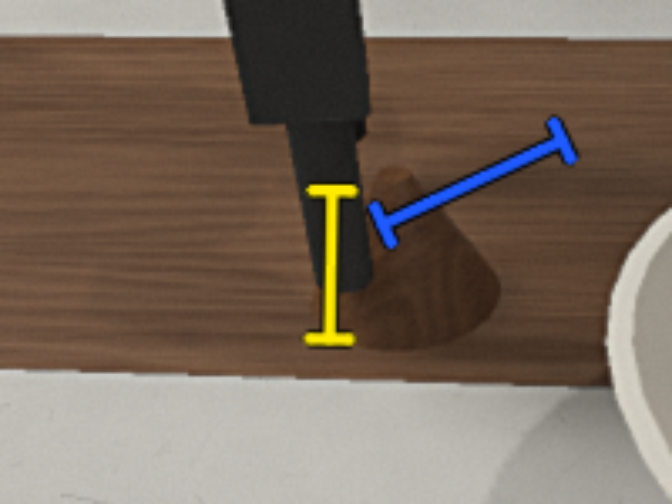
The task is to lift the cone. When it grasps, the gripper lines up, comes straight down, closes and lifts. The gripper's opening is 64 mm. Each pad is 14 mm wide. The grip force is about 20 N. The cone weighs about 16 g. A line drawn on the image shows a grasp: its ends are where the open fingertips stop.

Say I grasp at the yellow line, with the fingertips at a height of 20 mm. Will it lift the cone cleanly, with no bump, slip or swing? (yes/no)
no
